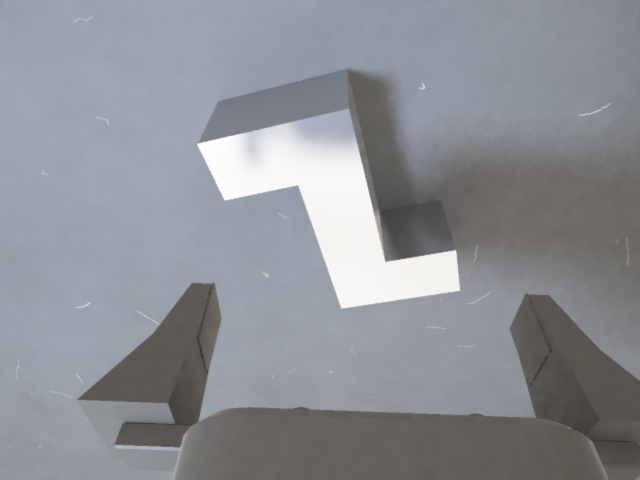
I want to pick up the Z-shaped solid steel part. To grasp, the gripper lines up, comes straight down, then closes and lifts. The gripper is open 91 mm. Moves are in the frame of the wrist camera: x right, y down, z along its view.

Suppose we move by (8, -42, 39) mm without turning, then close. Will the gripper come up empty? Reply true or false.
true

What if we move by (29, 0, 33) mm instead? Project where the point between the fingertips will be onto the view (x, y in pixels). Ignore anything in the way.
(434, 293)

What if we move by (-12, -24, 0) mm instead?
(328, 226)

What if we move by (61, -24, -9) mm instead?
(583, 225)

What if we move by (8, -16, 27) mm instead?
(380, 252)
